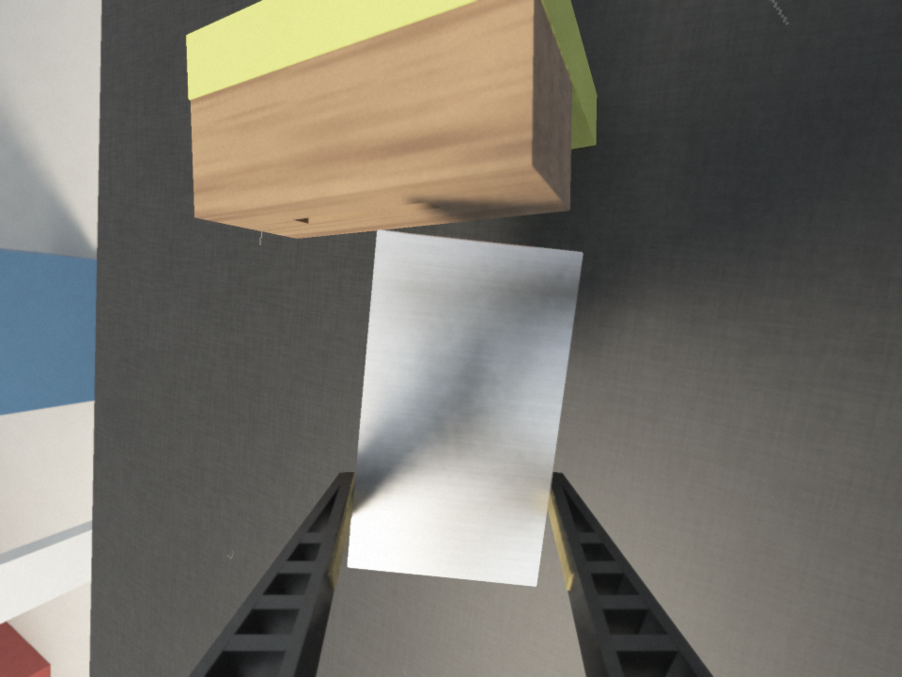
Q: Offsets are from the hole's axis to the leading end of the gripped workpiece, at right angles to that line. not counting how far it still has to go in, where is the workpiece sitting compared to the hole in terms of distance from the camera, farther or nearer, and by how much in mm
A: nearer, 24.8 mm

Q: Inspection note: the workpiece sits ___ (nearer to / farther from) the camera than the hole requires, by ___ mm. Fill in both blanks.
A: Nearer to, 24.8 mm

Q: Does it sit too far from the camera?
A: No.

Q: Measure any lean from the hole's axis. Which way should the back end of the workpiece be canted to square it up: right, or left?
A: It should be canted right.

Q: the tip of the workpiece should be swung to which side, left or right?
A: left

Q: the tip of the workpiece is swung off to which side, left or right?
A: right

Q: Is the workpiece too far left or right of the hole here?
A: right

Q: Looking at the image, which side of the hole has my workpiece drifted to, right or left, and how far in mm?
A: Right, 28.1 mm

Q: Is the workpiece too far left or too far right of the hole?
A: right

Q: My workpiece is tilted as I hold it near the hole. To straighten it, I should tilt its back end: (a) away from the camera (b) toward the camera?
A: b

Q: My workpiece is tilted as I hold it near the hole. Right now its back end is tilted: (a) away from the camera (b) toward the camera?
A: a
